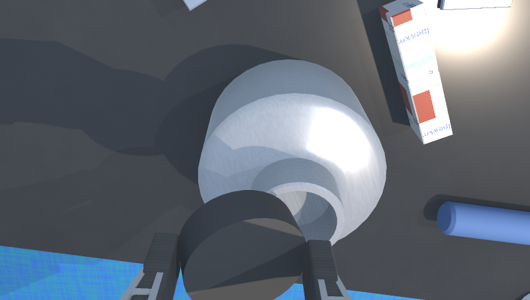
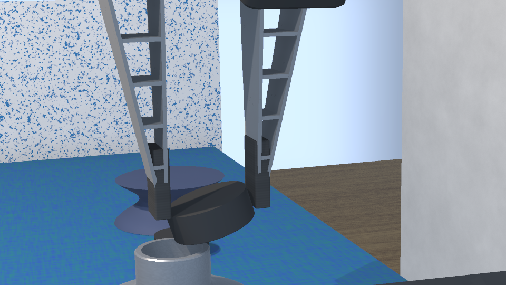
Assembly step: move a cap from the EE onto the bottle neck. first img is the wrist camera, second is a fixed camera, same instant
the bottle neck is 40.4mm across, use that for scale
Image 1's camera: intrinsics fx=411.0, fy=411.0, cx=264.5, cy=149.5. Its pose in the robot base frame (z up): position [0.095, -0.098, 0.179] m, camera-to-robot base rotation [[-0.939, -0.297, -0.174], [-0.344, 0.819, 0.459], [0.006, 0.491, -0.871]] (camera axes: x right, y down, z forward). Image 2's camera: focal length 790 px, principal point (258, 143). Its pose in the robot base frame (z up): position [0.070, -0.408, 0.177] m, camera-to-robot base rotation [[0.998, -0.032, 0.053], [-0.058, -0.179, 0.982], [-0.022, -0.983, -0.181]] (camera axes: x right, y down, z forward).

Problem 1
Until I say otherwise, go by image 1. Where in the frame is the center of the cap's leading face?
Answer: (237, 237)
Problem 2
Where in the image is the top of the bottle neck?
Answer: (296, 224)
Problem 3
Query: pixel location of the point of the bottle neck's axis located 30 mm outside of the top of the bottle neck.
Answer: (303, 279)
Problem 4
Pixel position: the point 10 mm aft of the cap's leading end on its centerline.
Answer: (243, 256)
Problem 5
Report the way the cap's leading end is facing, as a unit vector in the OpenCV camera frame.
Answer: [-0.29, -0.51, 0.81]
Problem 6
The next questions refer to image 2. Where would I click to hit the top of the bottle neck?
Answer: (172, 248)
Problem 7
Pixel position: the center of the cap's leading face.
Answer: (214, 225)
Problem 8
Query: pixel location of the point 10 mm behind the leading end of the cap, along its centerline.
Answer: (208, 208)
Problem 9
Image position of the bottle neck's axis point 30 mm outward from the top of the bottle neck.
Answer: (170, 193)
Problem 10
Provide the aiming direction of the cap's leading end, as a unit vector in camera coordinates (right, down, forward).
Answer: [0.30, 0.92, 0.24]
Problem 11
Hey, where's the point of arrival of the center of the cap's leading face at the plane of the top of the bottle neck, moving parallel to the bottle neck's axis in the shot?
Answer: (215, 242)
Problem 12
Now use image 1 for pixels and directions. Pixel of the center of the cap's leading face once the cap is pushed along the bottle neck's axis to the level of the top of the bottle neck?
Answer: (238, 221)
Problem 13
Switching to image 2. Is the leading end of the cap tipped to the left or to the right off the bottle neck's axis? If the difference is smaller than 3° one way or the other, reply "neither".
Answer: right
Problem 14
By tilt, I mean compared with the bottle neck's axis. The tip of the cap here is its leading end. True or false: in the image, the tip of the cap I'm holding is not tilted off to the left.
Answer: True
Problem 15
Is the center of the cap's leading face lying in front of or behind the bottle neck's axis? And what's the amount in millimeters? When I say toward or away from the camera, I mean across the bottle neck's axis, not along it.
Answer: 6.2 mm behind
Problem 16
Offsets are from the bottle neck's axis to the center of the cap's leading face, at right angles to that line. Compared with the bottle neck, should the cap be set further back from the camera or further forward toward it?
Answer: Further forward
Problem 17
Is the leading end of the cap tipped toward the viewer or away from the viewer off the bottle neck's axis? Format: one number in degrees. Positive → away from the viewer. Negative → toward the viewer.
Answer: 3
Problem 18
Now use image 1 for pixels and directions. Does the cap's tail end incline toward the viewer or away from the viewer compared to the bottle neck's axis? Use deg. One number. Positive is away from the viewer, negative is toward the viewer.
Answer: 3
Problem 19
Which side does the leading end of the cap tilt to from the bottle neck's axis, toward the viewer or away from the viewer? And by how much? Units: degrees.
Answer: 3° toward
